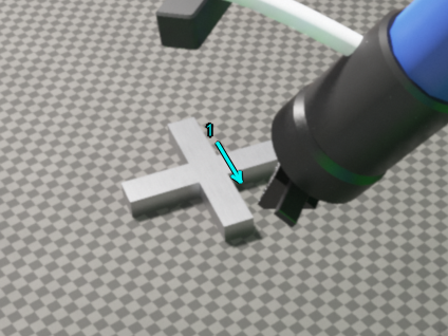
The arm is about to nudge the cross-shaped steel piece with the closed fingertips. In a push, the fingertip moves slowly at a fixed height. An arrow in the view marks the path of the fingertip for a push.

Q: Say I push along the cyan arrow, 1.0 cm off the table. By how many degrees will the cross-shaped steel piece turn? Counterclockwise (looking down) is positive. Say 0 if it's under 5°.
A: -32
